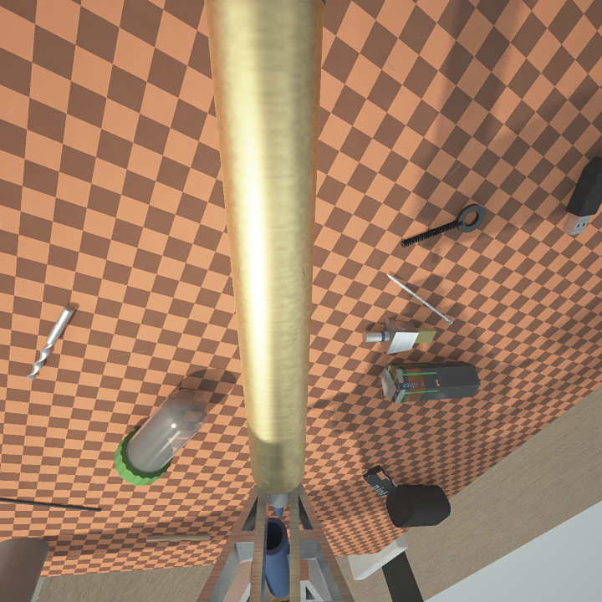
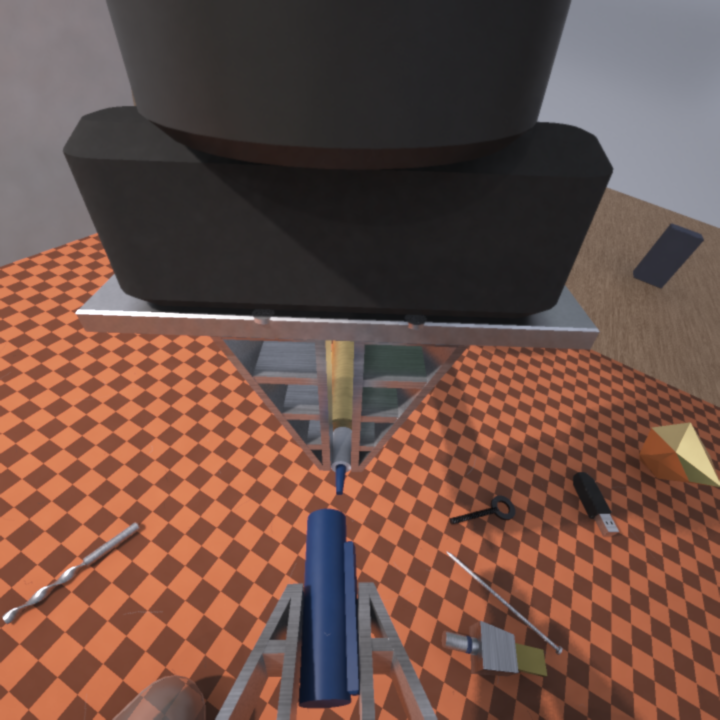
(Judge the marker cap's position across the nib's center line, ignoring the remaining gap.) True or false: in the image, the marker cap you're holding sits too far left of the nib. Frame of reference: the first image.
True
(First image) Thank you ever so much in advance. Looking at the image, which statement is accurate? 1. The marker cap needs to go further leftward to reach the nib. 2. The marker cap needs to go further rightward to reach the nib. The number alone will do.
2
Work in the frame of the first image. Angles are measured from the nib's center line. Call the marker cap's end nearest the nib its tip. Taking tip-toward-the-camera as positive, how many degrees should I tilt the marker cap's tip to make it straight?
-2 degrees
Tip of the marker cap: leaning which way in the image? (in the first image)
Left
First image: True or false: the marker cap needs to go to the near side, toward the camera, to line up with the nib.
False
